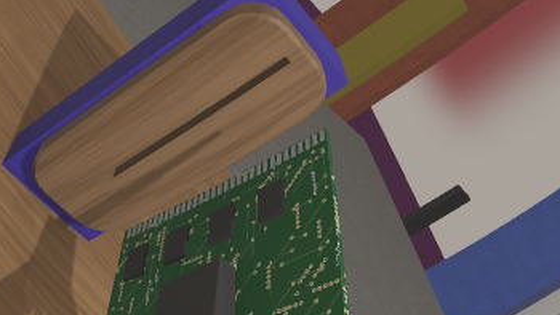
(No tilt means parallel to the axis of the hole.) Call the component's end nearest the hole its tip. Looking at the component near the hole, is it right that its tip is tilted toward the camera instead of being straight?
Yes
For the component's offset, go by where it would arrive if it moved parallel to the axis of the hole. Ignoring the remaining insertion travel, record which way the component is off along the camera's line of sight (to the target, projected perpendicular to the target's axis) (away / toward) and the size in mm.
Away, 3 mm
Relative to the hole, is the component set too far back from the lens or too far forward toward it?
Too far back from the lens, 3 mm.
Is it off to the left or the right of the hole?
right
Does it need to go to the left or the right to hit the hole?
left
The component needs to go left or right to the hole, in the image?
Left
